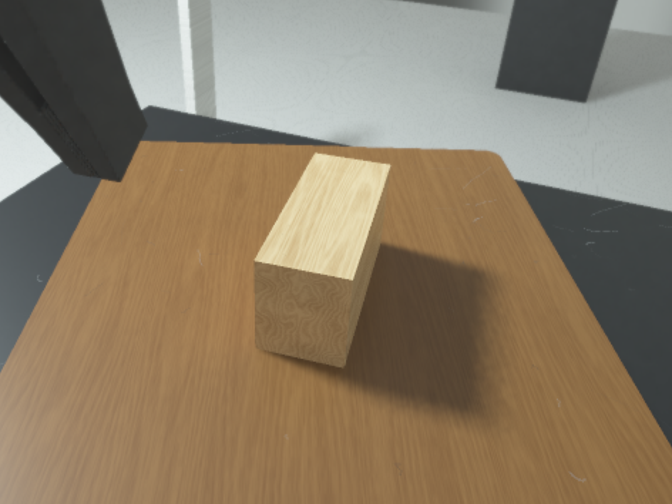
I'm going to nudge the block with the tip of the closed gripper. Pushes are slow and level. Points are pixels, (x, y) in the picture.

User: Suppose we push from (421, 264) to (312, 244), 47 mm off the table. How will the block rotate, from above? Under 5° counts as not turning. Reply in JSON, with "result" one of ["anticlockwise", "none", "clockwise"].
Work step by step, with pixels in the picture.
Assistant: In the picture, it goes mostly left.
The center of mass is at (327, 249). Projected to the push's height, it's at (329, 225).
The push's line passes below the center of mass.
Pushing left, below the center of mass, turns it clockwise.
Answer: {"result": "clockwise"}
